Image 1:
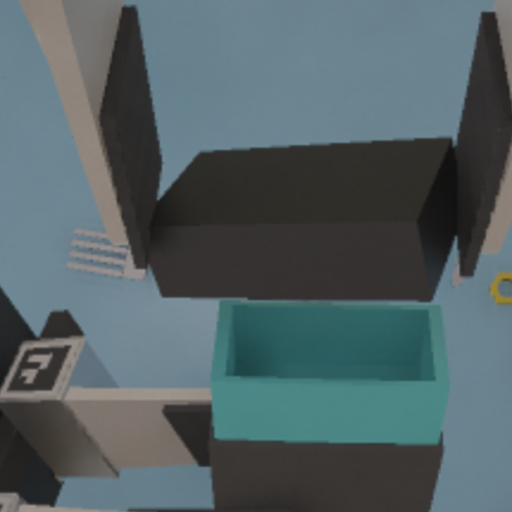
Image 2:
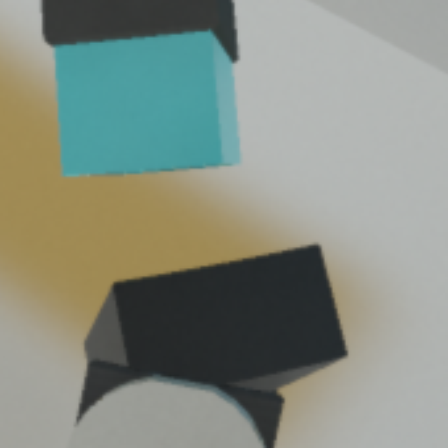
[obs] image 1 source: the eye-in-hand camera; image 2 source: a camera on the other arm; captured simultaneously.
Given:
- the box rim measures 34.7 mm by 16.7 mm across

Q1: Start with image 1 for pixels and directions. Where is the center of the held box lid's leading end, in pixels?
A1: (314, 256)
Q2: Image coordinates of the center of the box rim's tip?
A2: (330, 342)
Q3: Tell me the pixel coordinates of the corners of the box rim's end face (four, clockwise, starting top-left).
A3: (219, 300), (440, 305), (450, 386), (210, 381)
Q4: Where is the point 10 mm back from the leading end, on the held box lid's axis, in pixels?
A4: (297, 194)
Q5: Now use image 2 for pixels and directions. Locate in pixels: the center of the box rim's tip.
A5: (163, 170)
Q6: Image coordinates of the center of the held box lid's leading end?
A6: (186, 300)
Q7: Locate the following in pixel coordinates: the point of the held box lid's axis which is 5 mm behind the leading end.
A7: (195, 341)
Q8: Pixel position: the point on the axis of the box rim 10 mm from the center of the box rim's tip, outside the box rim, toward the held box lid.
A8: (169, 253)
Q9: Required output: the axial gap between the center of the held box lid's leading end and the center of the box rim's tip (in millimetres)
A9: 15.5 mm
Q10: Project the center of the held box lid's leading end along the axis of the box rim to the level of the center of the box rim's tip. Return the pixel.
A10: (176, 169)
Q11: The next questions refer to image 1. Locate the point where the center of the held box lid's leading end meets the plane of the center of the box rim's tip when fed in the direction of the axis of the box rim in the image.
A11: (311, 332)
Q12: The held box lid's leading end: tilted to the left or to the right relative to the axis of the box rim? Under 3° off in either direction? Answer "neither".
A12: right
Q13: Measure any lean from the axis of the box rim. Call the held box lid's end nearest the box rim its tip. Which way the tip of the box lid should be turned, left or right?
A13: It should be turned to the left.
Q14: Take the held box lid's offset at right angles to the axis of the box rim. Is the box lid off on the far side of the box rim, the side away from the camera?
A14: Yes
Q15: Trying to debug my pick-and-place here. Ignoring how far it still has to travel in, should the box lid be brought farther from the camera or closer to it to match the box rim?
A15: Closer
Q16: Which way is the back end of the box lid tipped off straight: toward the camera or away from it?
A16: The back end is tipped away from the camera.
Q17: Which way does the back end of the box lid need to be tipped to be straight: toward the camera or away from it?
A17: The back end needs to be tipped toward the camera.
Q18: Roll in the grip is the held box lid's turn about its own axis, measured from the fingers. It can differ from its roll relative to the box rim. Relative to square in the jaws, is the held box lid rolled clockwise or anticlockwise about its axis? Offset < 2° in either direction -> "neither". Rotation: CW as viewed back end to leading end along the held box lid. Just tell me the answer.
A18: clockwise
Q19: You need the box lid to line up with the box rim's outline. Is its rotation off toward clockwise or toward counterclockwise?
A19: It's off toward clockwise.
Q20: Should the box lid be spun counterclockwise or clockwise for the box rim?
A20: Counterclockwise
